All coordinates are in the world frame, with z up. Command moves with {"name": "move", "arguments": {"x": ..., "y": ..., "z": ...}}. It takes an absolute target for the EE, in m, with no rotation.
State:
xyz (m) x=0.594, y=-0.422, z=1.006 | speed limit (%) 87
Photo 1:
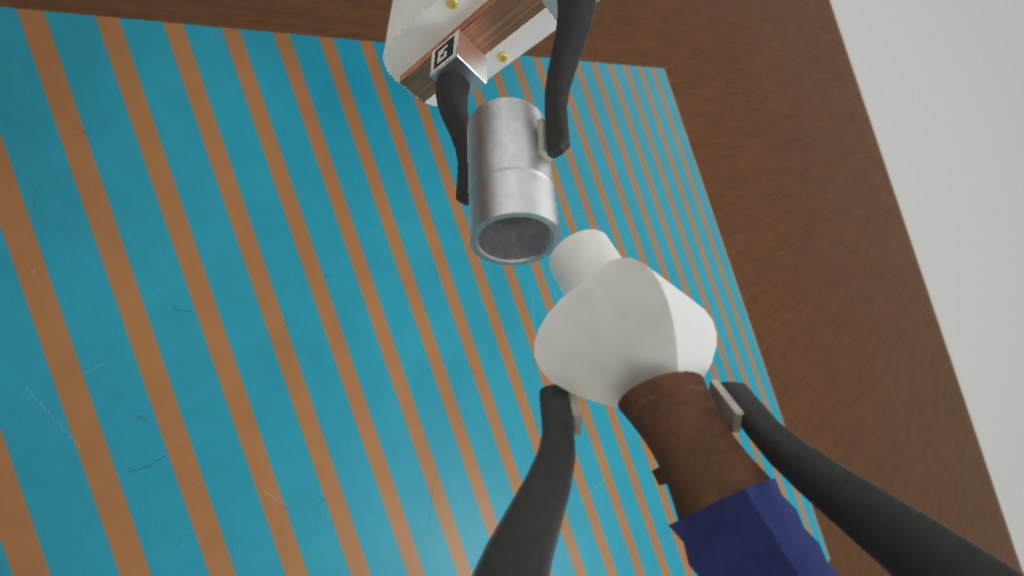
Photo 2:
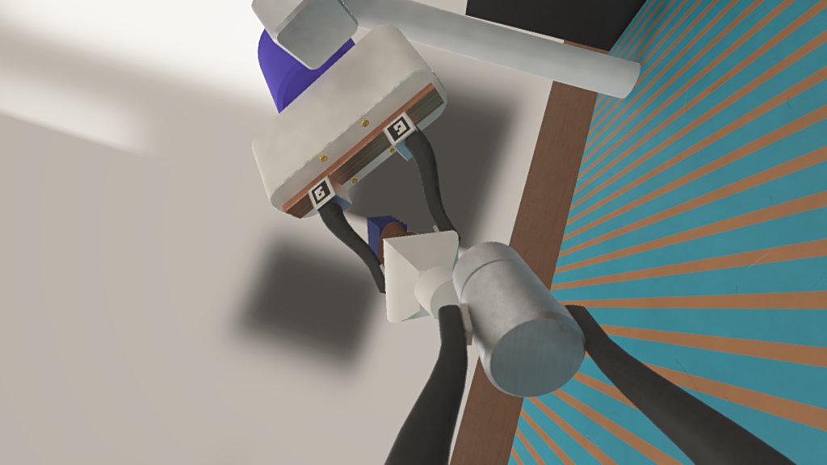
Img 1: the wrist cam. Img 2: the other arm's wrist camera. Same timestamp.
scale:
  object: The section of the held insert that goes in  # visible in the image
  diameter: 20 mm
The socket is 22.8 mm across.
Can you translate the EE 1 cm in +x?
{"name": "move", "arguments": {"x": 0.604, "y": -0.422, "z": 1.006}}
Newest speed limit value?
87%
